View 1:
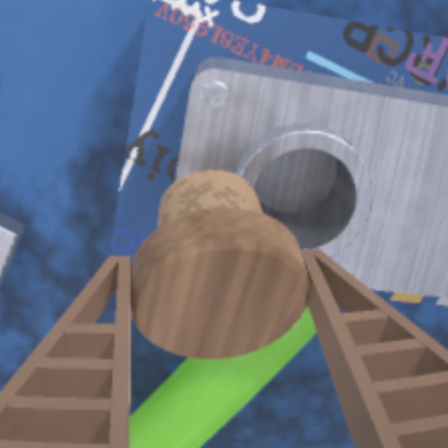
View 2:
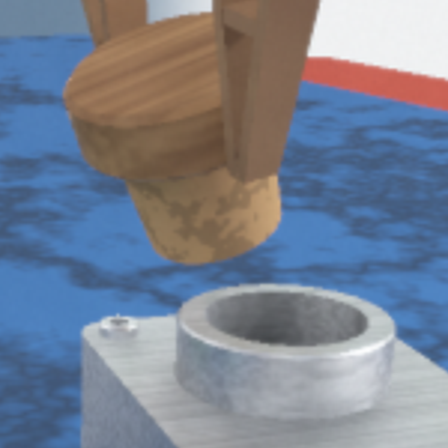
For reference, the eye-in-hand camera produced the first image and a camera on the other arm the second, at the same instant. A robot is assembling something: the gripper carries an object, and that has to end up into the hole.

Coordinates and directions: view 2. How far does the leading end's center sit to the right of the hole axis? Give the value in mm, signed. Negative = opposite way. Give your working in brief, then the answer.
Leading end at [215, 224], hole at [286, 317]
Gap along the axis ≈ 8.0 mm
Pushed straight in, it lands at [213, 275]
Its miss has a component of 75.3 px left
Scale that way ≈ 6.97 px/mm
Offset = 75.3 / 6.97 = 10.8 mm
=> -10.8
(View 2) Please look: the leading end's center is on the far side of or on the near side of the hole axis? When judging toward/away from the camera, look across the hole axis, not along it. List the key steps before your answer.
View 2: leading end at [215, 224], hole at [286, 317]
View 1: leading end at [208, 209], hole at [304, 200]
Let g be the gap along the axis, d the offset away from view 2's camera, and s the offset to the right in view 2
s ≈ -10.8 mm
In view 2 it looks 13.0 mm out along the axis: 0.95 g + 0.33 d + 0.01 s = 13.0
In view 1 it looks -5.5 mm out along the axis: 0.32 g - 0.79 d - 0.51 s = -5.5
Solving: g = 7.9 mm, d = 17.1 mm
=> far side
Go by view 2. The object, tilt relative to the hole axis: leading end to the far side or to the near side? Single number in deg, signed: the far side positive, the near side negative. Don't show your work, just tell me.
18
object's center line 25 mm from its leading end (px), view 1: [221, 302]
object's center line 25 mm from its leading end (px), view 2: [173, 70]
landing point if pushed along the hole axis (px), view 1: [209, 197]
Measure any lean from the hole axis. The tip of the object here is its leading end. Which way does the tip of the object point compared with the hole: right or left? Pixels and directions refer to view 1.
Left
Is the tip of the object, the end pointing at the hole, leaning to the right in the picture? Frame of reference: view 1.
No
